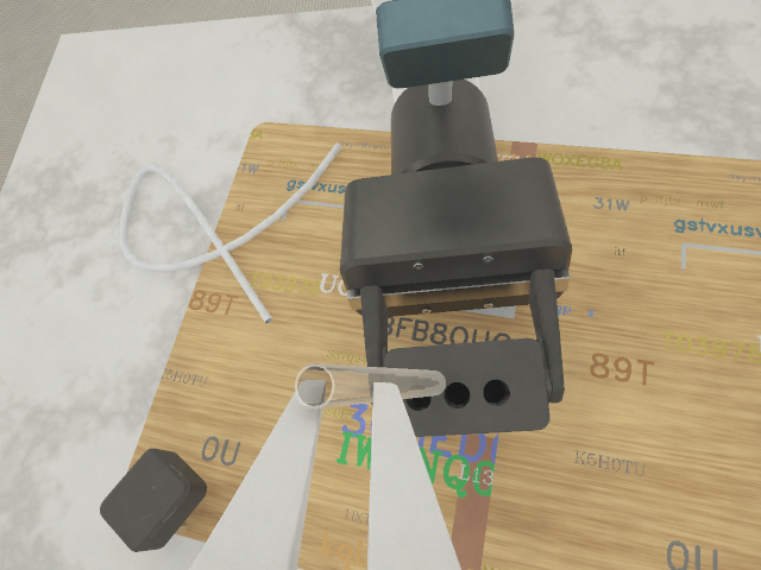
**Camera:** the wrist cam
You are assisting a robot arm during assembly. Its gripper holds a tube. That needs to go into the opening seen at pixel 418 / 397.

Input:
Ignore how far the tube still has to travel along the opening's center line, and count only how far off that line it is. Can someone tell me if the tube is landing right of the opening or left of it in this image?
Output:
It's landing right of it.

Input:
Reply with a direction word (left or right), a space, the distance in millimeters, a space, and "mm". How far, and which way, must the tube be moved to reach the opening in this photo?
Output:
left 7.5 mm

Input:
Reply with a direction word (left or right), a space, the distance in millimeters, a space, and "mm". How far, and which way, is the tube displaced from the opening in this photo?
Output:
right 7.5 mm

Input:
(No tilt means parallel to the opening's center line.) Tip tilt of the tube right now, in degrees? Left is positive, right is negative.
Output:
-12°

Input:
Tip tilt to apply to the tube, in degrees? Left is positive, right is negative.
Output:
+12°

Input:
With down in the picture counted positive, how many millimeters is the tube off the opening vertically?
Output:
-6.7 mm
